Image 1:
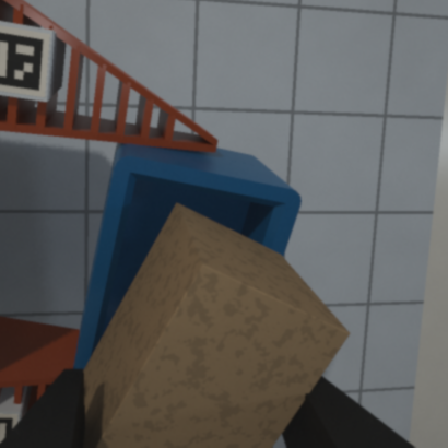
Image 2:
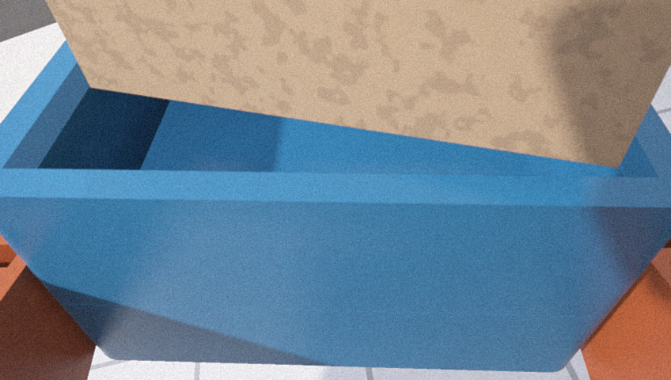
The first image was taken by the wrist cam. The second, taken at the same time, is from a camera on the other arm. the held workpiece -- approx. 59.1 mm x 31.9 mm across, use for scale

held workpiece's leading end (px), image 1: [175, 320]
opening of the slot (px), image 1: [178, 304]
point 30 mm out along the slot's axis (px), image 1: [193, 381]
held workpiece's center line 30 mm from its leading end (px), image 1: [192, 397]
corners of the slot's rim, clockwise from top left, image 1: [136, 181], [276, 209], [213, 406], [90, 390]
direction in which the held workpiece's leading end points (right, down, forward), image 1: [-0.09, -0.26, 0.96]
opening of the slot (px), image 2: [330, 61]
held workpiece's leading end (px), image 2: [357, 45]
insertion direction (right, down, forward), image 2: [0.02, 0.68, 0.74]
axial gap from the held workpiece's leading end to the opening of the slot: 2.5 mm
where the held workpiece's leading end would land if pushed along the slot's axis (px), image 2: [357, 62]
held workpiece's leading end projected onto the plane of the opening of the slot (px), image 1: [175, 315]
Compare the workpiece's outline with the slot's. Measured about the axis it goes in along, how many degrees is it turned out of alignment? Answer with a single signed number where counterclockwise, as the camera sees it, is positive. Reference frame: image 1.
-15 degrees
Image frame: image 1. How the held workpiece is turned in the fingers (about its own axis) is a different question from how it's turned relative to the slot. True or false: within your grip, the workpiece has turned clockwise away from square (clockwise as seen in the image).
True
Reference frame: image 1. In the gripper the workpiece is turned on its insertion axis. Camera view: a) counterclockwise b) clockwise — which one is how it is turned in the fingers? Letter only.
b
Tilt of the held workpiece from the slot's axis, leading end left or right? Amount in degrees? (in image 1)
left, 1°
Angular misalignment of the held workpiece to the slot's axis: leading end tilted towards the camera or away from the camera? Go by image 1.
away
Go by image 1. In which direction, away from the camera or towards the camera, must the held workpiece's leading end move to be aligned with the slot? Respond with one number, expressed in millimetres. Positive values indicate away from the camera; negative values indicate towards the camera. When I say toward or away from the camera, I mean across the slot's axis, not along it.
-3.2
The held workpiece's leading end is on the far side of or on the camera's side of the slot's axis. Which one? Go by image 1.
far side
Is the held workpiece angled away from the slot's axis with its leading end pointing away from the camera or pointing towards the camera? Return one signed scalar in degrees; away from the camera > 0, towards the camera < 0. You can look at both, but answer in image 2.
0
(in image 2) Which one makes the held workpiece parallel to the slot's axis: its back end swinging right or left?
right
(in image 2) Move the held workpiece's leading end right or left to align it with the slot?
left
